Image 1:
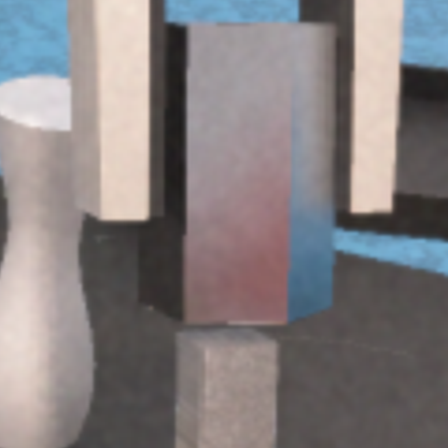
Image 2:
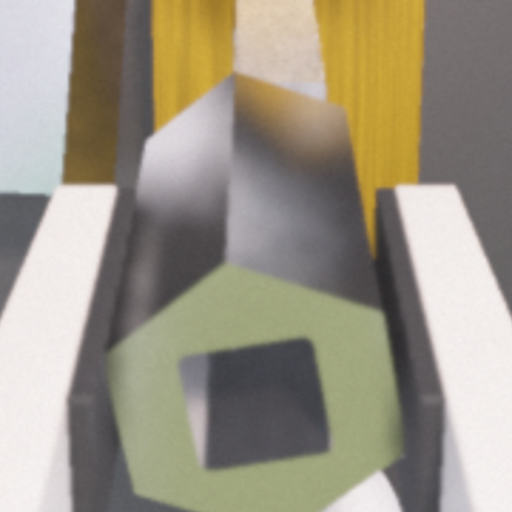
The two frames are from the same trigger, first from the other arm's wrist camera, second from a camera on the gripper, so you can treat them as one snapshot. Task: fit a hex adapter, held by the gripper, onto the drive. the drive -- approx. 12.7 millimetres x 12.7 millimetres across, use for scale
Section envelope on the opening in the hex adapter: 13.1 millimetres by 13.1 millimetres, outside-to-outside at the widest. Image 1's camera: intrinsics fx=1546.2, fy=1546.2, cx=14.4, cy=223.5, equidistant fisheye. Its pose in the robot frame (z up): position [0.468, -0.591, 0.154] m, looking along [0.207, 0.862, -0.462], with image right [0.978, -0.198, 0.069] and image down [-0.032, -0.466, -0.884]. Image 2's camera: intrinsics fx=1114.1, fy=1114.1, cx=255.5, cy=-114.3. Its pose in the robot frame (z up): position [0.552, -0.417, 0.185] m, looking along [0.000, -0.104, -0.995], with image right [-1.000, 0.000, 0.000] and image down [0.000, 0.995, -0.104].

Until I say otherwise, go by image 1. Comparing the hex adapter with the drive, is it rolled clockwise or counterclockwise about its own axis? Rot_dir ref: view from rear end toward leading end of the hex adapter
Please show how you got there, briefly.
Across its leading end, its midline runs from (160, 313) to (305, 300)
Matched to the drive, that would run from (154, 310) to (312, 302)
So it's rolled about 10° counterclockwise
So: counterclockwise
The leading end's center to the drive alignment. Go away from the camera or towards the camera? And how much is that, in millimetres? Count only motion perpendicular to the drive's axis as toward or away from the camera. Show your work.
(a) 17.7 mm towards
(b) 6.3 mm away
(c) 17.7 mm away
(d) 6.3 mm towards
Image 1: leading end at (234, 306), drive at (227, 338)
Image 2: leading end at (256, 175), drive at (278, 125)
Let g be the gap along the axis, d the offset away from image 1's camera, and s the offset to the right in image 1
s ≈ 1.0 mm
In image 1 it looks 5.0 mm out along the axis: 0.98 g + 0.22 d = 5.0
In image 2 it looks 6.5 mm out along the axis: 0.43 g + 0.83 d - 0.35 s = 6.5
Solving: g = 3.7 mm, d = 6.3 mm
So: d
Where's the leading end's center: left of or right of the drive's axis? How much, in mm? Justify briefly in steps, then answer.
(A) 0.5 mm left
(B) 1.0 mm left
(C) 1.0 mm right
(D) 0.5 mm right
Leading end at (234, 306), drive at (227, 338)
Gap along the axis ≈ 3.7 mm
Pushed straight on, it lands at (234, 329)
Its miss has a component of 6.4 px right
Scale that way ≈ 6.33 px/mm
Offset = 6.4 / 6.33 = 1.0 mm
So: C
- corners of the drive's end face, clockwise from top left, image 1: (176, 331), (251, 327), (280, 344), (202, 349)
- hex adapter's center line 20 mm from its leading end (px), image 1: (237, 181)
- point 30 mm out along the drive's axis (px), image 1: (231, 145)
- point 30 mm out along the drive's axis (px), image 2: (284, 246)
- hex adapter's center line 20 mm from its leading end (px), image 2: (256, 258)
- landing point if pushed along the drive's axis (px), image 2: (256, 162)
